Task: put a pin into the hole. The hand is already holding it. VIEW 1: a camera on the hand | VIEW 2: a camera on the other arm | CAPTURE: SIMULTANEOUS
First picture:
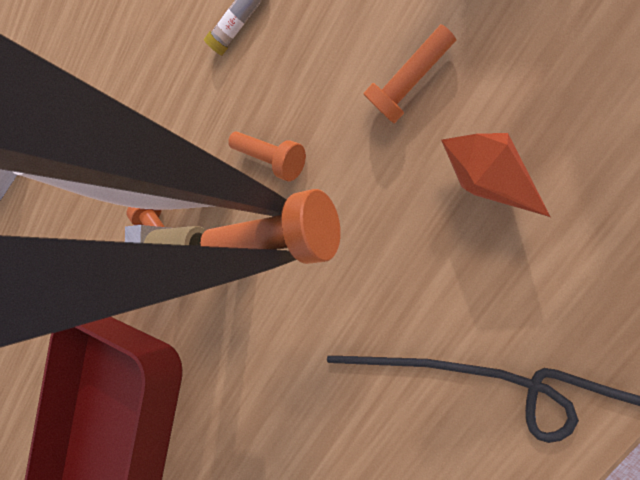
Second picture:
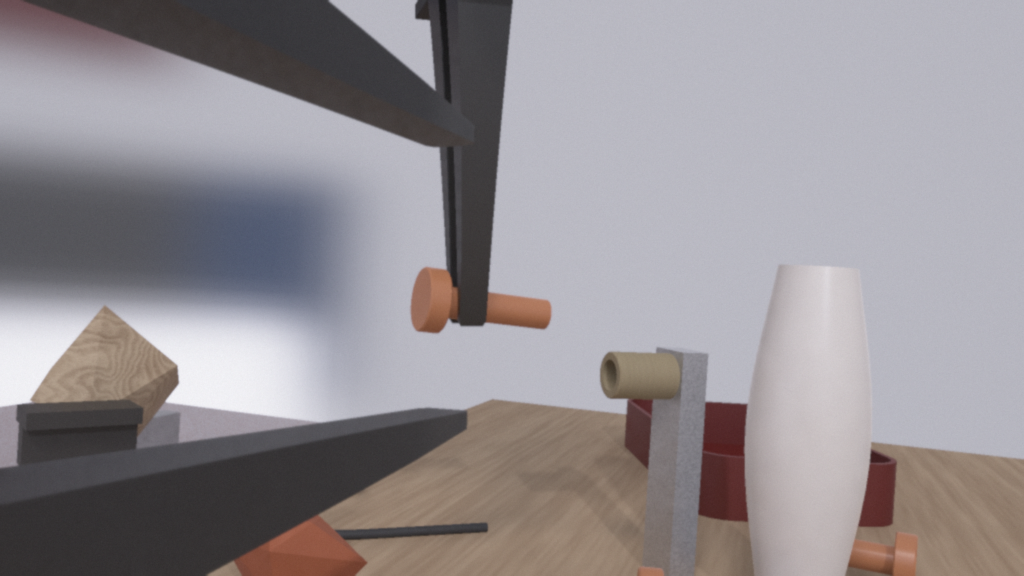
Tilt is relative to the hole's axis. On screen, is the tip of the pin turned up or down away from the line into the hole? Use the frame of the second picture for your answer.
down

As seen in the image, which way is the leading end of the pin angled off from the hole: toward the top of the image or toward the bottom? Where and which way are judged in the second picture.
bottom

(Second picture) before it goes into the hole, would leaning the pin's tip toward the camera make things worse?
no

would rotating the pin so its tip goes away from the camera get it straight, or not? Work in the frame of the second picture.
no
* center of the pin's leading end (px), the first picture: (212, 243)
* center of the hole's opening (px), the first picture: (198, 245)
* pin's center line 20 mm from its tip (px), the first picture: (257, 236)
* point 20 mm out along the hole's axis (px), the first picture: (237, 243)
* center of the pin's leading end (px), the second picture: (544, 314)
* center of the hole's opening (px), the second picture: (609, 375)
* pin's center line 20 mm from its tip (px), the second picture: (490, 307)
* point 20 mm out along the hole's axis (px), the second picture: (556, 373)
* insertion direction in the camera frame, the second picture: [0.94, 0.06, 0.33]
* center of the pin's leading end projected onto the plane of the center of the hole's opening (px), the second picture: (611, 317)
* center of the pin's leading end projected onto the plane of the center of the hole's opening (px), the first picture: (159, 247)
